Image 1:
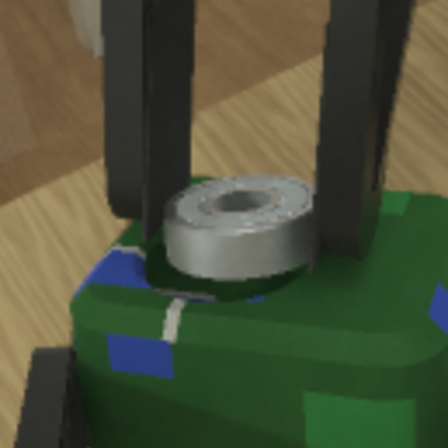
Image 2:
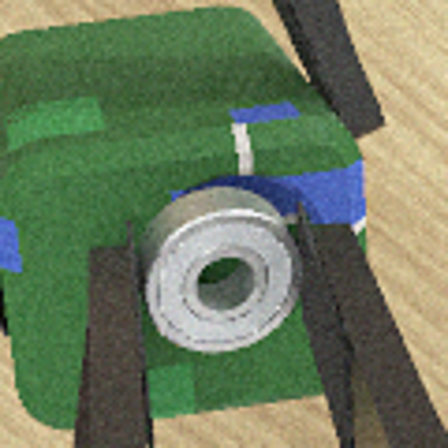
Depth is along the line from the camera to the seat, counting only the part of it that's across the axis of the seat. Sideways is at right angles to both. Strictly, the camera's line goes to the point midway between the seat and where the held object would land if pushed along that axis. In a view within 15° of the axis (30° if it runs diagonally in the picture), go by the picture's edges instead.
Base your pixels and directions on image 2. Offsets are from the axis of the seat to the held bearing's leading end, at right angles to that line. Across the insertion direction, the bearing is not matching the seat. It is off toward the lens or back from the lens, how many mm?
Toward the lens, 2.0 mm.
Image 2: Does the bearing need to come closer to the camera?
No.
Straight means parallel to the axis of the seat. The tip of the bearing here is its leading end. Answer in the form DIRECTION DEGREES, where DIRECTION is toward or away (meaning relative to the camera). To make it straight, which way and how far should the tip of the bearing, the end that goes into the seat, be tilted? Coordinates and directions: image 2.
away 7
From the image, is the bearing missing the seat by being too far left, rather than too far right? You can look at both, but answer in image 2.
Yes
